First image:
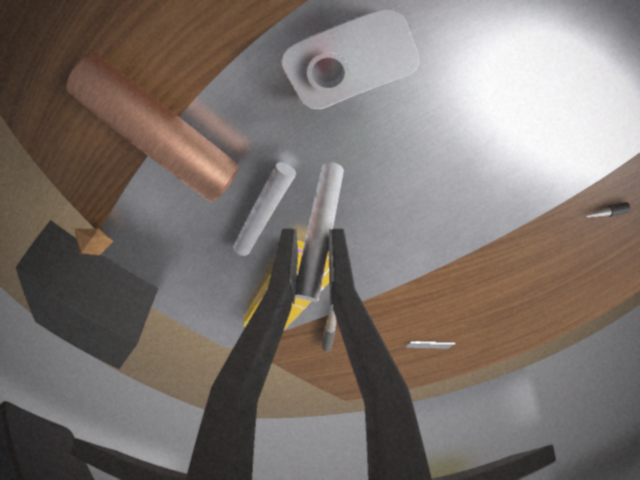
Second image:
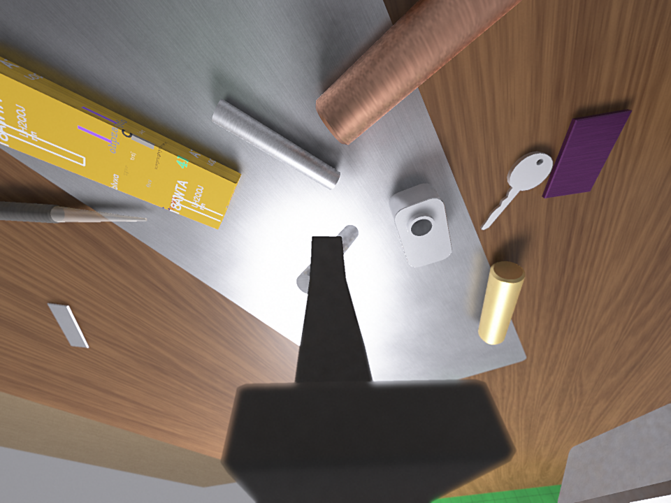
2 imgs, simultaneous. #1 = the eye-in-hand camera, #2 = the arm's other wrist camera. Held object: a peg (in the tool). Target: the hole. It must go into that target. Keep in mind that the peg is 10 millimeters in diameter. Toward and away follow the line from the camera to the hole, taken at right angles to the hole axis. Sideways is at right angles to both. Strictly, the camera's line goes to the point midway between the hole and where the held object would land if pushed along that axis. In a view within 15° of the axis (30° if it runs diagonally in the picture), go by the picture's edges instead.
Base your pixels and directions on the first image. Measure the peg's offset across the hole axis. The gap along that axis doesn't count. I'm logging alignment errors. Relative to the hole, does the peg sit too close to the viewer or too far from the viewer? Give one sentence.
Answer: It sits too far from the viewer.
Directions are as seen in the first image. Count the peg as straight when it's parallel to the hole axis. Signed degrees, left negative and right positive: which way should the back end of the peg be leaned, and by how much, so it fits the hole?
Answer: +14°
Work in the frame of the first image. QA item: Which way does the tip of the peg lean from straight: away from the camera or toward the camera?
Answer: The tip leans 24° toward the camera.
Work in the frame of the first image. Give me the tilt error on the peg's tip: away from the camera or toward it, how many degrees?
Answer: Toward the camera, 24°
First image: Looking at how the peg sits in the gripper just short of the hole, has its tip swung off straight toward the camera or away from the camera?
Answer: Its tip has swung 24° toward the camera.
